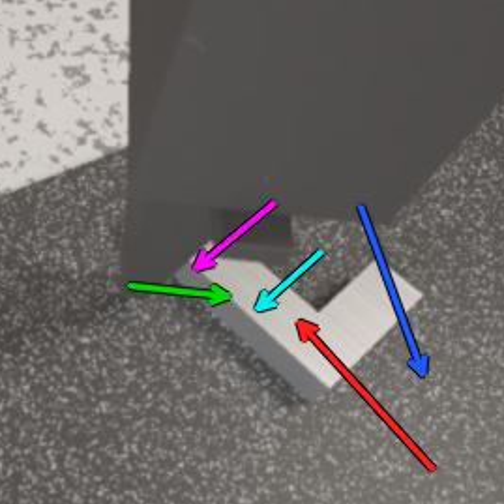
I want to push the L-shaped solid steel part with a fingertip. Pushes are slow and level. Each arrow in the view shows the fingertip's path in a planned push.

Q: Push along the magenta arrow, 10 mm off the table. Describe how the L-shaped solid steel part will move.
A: It slides, and turns counterclockwise by about 25° (seen from above).
